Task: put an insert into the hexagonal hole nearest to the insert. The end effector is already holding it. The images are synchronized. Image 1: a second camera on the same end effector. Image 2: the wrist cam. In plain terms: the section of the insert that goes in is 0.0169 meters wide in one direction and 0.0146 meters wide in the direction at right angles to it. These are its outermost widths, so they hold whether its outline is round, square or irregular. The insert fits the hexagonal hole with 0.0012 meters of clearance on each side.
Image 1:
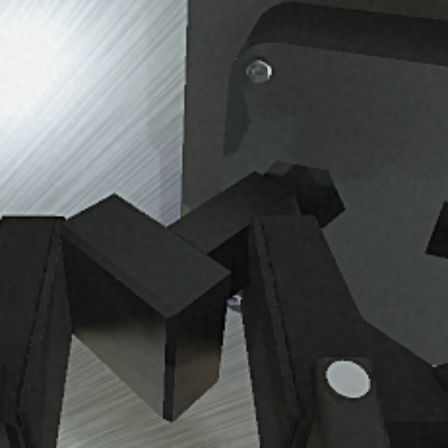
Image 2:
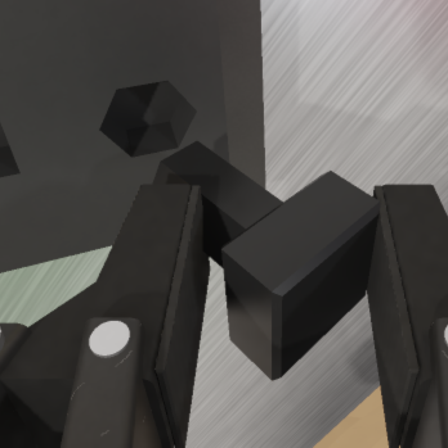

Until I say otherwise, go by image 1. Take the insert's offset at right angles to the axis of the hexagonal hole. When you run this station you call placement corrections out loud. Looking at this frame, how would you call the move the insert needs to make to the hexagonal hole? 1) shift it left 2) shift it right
2

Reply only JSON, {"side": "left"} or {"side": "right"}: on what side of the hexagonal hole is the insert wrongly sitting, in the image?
{"side": "left"}

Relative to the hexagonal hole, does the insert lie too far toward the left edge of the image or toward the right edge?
It lies too far toward the left edge.

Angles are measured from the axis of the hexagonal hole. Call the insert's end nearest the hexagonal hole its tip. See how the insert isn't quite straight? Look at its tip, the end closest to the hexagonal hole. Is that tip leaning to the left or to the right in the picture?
Right

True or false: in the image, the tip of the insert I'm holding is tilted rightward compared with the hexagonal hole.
True

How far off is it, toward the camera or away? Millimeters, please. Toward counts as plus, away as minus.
+6 mm

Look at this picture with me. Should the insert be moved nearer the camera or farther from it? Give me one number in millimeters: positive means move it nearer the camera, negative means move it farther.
-6 mm

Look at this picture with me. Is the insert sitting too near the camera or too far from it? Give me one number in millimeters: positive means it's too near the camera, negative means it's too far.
+6 mm
